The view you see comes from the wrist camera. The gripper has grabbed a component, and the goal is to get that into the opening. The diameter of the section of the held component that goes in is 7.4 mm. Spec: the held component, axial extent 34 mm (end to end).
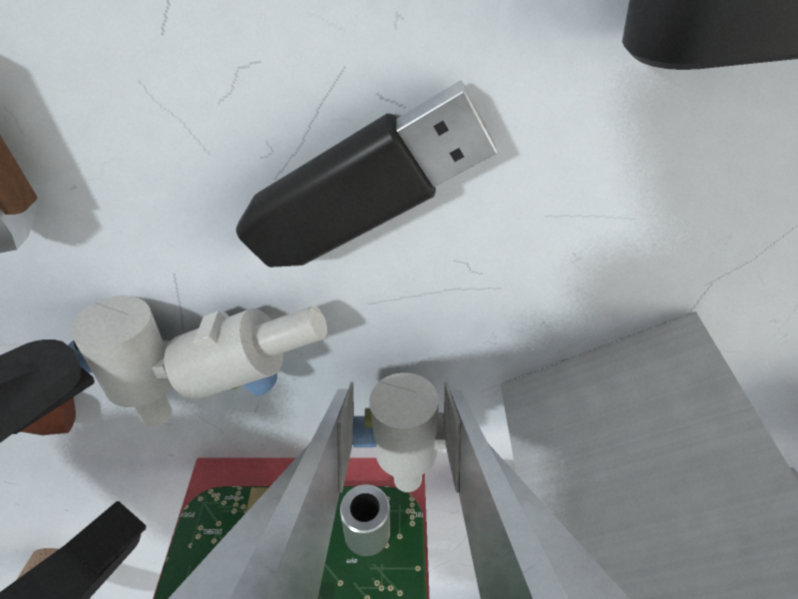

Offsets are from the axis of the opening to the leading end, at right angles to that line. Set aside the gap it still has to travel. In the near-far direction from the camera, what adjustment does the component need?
Move it nearer the camera.
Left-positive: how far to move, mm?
11.4 mm
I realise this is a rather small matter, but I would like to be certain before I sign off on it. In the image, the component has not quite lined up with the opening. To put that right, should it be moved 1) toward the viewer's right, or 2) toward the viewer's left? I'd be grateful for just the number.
2
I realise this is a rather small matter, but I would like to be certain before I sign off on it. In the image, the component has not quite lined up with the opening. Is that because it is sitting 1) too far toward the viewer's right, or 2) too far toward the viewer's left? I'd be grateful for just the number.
1
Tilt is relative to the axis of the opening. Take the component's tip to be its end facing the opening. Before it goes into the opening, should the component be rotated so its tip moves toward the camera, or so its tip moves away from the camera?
It should be rotated so its tip moves away from the camera.
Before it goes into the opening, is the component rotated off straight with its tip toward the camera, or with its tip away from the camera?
It's rotated with its tip toward the camera.
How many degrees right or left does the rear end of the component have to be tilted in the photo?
2° right.
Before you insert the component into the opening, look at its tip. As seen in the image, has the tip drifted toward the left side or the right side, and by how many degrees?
The right side, 2 degrees
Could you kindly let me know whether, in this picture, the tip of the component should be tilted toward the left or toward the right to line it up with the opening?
The tip should be tilted toward the left.
